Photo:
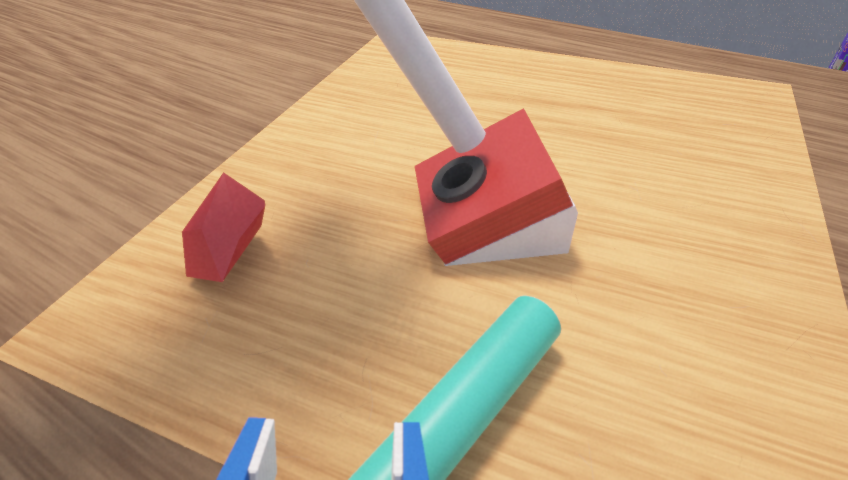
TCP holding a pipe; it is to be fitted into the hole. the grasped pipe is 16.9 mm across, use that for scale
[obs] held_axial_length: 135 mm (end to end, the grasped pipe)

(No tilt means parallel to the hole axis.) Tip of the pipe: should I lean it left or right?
Left.

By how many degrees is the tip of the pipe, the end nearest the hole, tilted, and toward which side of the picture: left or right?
2° to the right

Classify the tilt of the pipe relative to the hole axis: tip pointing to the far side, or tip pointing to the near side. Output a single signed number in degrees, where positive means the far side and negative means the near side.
-7

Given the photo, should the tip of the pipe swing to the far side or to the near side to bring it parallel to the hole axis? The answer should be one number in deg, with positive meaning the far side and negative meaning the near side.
7

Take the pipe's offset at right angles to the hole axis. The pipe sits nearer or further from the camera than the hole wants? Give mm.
Further, 8.2 mm.

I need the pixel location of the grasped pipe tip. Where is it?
[470, 140]

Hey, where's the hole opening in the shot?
[456, 175]

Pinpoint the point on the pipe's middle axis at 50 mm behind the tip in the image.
[414, 54]

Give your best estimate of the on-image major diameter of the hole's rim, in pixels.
35 px

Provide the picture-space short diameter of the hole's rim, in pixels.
20 px

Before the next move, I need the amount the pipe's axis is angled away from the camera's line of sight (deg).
63°

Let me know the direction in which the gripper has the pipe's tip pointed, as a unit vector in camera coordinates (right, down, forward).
[0.54, 0.65, 0.54]

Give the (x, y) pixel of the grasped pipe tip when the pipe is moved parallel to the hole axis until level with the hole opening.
[476, 152]

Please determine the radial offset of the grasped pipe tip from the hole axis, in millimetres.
16.4 mm
